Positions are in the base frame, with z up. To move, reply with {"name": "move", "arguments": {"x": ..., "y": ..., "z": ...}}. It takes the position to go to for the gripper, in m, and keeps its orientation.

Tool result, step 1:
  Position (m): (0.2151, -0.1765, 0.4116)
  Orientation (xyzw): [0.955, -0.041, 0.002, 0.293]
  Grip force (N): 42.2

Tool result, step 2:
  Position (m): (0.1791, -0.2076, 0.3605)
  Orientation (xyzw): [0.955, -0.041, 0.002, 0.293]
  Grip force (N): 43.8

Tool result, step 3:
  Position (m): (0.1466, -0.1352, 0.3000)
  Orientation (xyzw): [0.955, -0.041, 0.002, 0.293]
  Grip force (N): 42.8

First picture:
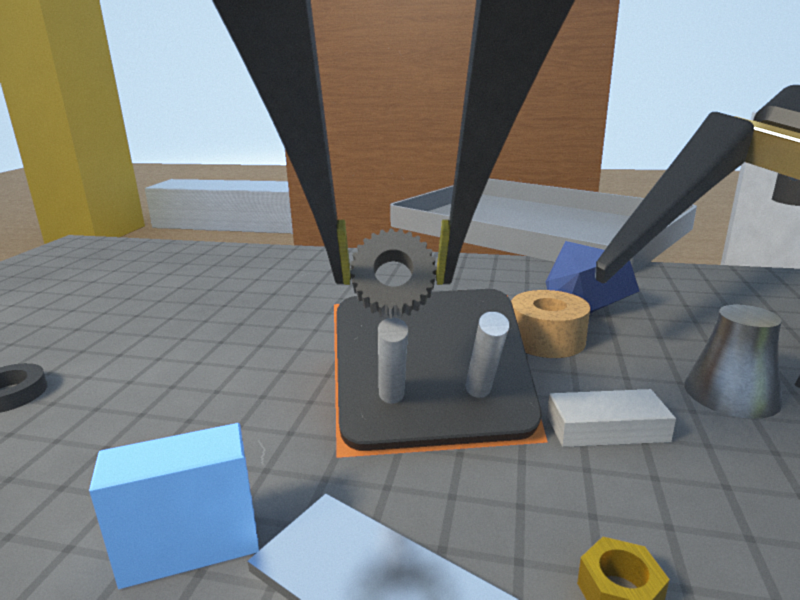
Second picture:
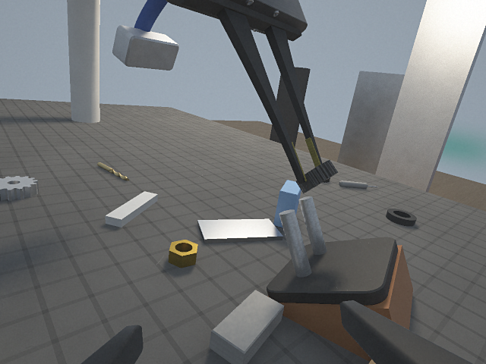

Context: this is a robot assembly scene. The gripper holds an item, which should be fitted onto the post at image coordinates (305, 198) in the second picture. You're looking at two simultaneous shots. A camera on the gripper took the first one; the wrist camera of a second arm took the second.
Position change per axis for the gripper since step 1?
(-0.0685, 0.0413, -0.1116)
